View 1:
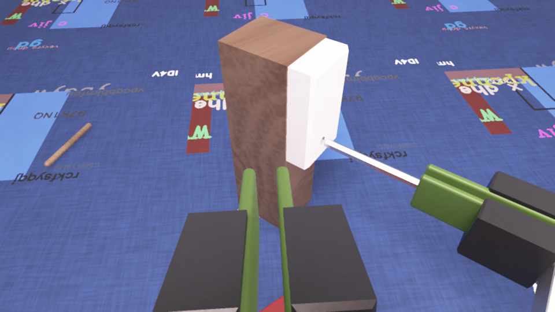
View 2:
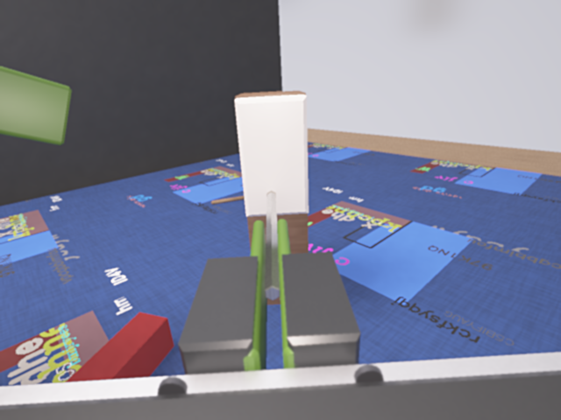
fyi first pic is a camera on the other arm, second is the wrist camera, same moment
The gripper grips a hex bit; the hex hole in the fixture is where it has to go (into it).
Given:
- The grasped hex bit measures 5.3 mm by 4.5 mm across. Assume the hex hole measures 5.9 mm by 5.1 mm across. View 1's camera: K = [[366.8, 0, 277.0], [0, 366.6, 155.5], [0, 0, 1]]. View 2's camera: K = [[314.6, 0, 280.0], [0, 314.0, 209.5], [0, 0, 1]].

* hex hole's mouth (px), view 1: [322, 140]
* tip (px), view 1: [325, 142]
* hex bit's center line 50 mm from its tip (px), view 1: [410, 180]
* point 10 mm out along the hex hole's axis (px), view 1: [337, 147]
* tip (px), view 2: [271, 196]
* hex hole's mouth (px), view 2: [271, 195]
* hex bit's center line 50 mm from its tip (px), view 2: [271, 240]
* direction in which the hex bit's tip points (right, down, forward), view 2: [-0.03, -0.38, 0.92]
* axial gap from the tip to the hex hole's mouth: 2.2 mm
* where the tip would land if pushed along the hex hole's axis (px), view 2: [271, 195]
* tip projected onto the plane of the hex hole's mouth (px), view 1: [322, 140]
